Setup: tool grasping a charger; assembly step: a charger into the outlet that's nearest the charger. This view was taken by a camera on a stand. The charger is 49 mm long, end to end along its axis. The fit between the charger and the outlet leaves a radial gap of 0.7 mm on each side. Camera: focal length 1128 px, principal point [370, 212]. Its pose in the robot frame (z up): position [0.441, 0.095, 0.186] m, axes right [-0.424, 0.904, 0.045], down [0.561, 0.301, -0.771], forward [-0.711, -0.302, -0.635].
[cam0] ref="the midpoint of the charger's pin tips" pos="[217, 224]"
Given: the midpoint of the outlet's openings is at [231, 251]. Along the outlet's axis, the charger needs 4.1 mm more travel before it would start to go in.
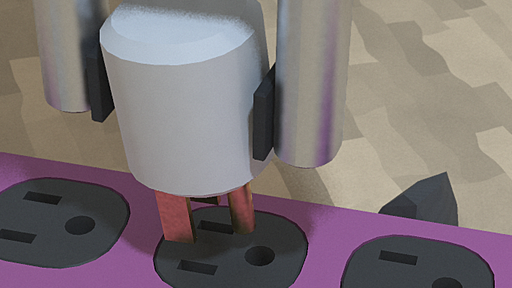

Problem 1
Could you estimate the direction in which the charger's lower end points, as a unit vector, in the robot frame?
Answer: [-0.03, 0.09, -1.00]

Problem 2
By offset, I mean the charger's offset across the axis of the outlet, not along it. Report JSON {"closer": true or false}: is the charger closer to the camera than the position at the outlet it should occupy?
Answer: {"closer": false}
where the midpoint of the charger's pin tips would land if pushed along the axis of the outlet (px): [218, 240]
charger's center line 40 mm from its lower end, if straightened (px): [208, 53]

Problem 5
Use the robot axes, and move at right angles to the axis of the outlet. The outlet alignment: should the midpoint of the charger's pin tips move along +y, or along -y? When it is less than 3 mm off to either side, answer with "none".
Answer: +y

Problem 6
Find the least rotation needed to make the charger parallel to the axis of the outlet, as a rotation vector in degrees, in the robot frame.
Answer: [-5, -2, 0]

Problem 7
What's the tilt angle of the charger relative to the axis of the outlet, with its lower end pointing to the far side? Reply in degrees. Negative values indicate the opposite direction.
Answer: -1

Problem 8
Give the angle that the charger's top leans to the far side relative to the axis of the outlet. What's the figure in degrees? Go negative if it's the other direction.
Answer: 1

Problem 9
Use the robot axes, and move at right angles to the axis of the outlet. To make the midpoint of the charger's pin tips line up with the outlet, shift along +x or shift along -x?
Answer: +x
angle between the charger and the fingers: 7 degrees

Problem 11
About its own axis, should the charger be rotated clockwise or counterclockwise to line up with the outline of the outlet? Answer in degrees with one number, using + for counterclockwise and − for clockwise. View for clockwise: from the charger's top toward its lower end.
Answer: 5

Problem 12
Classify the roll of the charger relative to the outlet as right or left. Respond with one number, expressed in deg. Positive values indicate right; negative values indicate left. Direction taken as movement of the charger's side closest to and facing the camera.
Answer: -5
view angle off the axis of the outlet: 49 degrees
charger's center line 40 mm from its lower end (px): [187, 52]

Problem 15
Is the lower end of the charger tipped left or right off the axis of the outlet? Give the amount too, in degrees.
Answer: right, 5 degrees

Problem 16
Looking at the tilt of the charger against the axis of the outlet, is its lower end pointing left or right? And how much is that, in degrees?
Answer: right, 5 degrees

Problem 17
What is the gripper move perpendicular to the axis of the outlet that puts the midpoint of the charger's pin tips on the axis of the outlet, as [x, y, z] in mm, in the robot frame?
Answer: [1.6, 4.1, 0.0]
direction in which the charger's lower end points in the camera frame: [0.05, 0.78, 0.63]
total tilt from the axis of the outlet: 6 degrees
